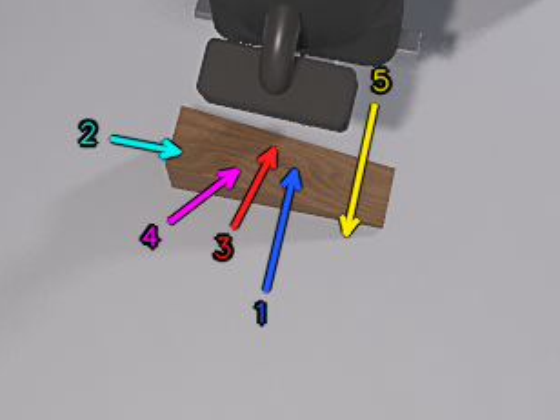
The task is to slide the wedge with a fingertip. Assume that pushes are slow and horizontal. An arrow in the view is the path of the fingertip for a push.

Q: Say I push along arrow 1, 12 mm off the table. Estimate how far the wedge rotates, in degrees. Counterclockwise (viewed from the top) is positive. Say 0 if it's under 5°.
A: 28
